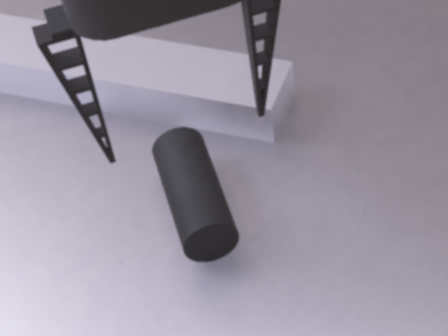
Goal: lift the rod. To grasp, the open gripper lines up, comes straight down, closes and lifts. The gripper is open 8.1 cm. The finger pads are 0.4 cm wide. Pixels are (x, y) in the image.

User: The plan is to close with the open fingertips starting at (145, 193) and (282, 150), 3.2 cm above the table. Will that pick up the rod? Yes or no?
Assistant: No
